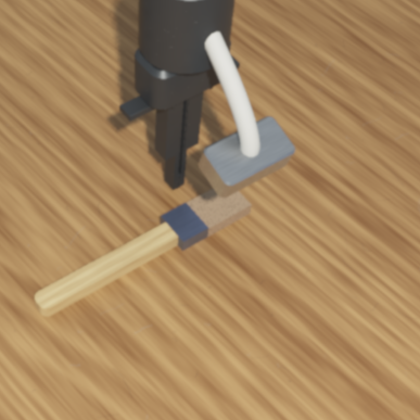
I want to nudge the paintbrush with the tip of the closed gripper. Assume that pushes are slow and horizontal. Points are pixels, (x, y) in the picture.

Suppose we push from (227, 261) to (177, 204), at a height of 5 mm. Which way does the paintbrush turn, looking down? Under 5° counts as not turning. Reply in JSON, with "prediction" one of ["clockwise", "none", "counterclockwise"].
{"prediction": "counterclockwise"}
